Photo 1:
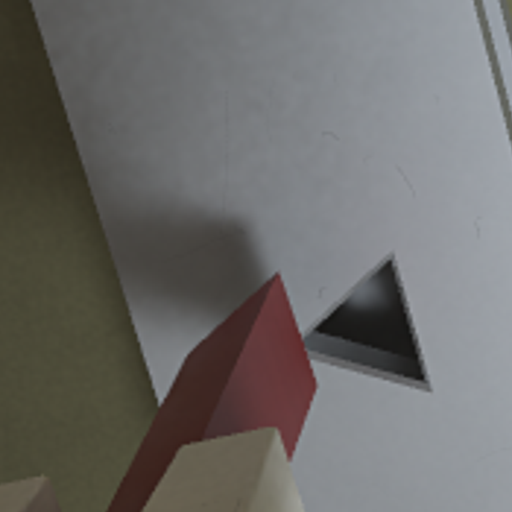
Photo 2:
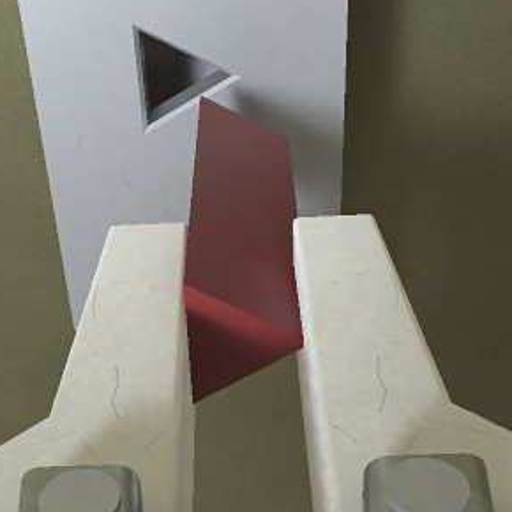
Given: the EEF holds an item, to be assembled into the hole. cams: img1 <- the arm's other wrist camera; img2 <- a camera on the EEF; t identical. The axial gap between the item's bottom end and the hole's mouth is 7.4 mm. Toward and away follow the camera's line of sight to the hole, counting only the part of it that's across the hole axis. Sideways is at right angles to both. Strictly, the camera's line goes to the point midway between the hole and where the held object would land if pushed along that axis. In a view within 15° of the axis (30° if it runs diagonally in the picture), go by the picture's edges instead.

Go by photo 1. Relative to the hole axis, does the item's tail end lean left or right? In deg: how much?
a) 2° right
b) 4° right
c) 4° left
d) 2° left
b
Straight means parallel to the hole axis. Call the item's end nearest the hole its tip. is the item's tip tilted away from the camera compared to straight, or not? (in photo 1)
no
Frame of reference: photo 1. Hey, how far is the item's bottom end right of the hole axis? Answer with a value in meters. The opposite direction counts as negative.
-0.008
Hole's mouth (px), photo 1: (369, 332)
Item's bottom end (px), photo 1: (261, 336)
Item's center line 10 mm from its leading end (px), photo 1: (233, 399)
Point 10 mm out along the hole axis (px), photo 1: (346, 379)
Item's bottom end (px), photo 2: (231, 141)
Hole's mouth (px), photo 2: (172, 80)
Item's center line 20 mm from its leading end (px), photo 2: (230, 218)
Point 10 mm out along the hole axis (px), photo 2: (168, 119)
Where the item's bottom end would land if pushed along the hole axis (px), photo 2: (231, 111)
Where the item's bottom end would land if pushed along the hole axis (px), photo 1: (282, 303)
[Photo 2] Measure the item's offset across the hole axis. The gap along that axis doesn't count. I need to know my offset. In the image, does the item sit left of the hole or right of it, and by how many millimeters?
Right of it, 7 mm
